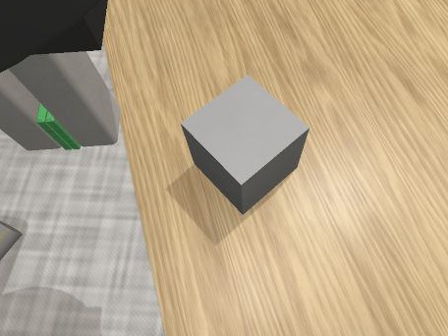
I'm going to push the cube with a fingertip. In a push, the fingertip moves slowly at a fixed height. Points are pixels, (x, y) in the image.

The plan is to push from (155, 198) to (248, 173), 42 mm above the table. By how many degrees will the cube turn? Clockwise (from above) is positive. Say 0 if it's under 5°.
-32
